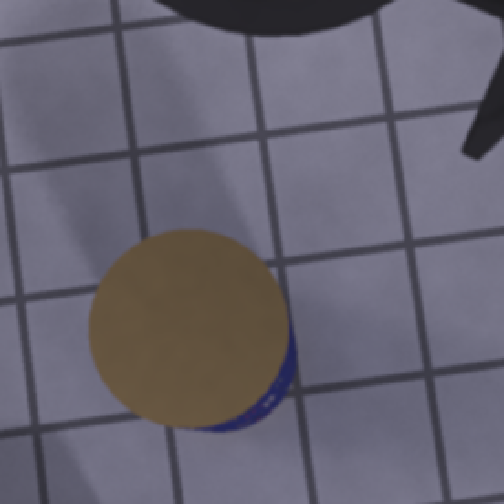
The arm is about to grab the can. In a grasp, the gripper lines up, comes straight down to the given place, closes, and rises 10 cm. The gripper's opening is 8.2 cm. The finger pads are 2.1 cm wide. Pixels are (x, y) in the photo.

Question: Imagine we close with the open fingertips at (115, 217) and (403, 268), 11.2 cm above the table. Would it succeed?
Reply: No.
